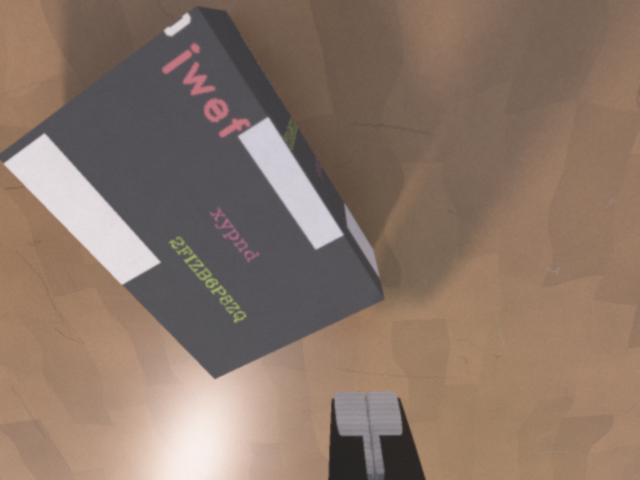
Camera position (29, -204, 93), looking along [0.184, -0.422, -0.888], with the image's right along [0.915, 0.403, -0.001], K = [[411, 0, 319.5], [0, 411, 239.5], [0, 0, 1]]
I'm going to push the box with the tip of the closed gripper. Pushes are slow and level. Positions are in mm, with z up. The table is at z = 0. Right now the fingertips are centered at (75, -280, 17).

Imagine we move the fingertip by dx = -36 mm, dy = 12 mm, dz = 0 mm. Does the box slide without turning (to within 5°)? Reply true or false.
false
